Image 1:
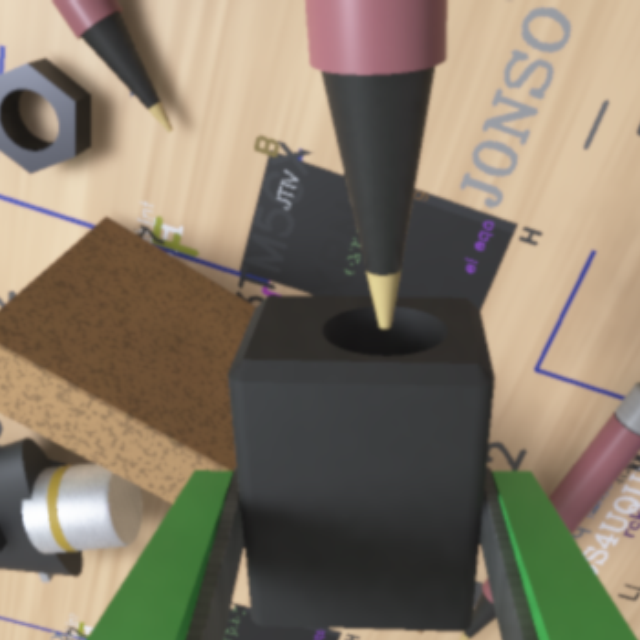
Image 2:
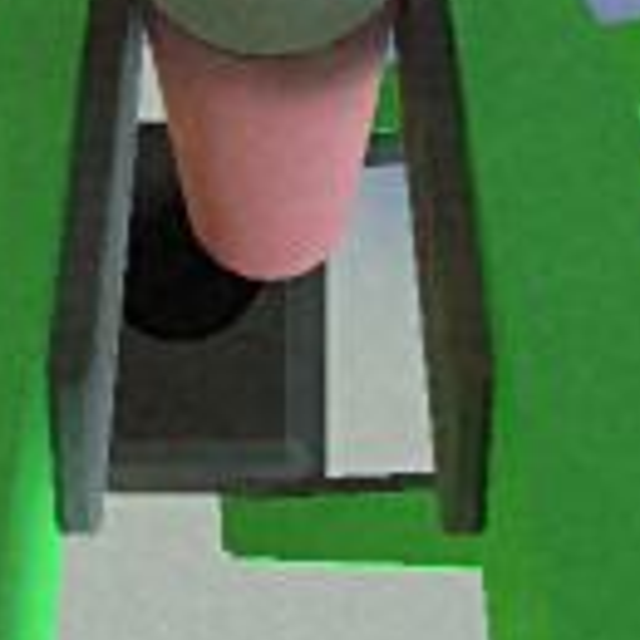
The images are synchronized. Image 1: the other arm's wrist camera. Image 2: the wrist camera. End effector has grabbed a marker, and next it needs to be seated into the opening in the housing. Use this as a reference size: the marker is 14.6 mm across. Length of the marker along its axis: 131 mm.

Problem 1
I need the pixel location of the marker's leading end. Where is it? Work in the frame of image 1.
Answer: (385, 326)
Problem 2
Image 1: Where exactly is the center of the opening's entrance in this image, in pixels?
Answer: (384, 329)
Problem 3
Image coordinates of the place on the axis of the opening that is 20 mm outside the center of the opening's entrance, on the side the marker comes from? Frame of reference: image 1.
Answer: (386, 185)
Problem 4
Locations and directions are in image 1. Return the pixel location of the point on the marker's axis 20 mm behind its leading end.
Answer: (380, 169)
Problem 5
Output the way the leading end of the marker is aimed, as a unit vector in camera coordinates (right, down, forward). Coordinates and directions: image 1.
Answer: [0.04, 0.82, 0.57]
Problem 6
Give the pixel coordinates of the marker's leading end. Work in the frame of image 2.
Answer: (269, 245)
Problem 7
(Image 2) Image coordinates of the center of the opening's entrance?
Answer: (182, 255)
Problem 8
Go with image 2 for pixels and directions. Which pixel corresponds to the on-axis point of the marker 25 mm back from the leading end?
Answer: (269, 206)
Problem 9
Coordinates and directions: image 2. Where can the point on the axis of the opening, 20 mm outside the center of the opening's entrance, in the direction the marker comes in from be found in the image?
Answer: (159, 219)
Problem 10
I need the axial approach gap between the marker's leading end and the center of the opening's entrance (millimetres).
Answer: 4.5
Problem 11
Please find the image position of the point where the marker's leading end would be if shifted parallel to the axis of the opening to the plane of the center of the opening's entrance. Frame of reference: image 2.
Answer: (272, 252)
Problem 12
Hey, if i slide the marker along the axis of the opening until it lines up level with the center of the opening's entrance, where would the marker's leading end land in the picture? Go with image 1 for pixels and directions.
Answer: (384, 358)
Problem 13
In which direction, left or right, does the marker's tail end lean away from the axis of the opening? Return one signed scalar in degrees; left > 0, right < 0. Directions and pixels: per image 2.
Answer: -4.1
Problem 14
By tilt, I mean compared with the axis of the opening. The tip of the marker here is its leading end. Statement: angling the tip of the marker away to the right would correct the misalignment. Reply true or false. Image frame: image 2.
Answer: true
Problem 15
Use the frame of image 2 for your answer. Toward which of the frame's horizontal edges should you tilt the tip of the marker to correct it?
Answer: Toward the bottom edge
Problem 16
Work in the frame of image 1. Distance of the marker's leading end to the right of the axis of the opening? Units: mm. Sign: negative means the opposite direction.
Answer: +0.1
